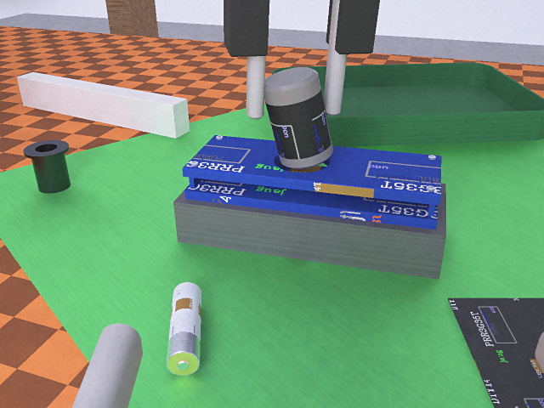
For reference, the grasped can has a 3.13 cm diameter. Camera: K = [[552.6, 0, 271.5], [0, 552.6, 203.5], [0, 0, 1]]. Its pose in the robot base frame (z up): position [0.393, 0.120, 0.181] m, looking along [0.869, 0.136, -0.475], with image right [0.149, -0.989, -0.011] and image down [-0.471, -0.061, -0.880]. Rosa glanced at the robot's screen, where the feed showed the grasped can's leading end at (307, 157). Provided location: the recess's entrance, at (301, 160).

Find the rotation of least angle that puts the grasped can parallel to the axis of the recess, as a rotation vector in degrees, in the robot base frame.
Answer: [12, 4, 0]

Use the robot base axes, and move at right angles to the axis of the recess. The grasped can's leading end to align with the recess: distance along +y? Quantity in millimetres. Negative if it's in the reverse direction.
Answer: 3.3

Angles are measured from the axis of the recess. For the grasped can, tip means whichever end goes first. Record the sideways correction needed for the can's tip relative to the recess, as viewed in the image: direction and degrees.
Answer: Left, 12.6°

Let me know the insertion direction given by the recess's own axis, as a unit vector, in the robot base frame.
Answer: [0.00, 0.00, -1.00]

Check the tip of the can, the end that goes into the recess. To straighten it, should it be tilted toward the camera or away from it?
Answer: Toward the camera

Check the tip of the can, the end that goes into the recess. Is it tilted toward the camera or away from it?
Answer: Away from it

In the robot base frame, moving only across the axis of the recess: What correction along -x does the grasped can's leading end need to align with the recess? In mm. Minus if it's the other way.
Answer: -2.0

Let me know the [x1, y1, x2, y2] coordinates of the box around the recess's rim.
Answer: [274, 150, 329, 172]

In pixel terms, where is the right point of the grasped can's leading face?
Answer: (330, 153)

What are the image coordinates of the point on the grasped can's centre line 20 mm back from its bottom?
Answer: (300, 126)

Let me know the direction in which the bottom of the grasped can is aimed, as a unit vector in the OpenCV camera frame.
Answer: [0.23, 0.84, 0.50]

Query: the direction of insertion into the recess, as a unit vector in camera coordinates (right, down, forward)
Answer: [0.01, 0.88, 0.48]

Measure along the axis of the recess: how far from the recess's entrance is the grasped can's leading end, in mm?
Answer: 3.2 mm

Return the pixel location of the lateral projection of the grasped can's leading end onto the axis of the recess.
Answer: (301, 155)

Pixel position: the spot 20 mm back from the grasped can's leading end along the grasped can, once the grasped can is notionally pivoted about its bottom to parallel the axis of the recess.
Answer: (307, 124)

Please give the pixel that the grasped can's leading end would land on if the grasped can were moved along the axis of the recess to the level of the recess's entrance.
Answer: (307, 162)
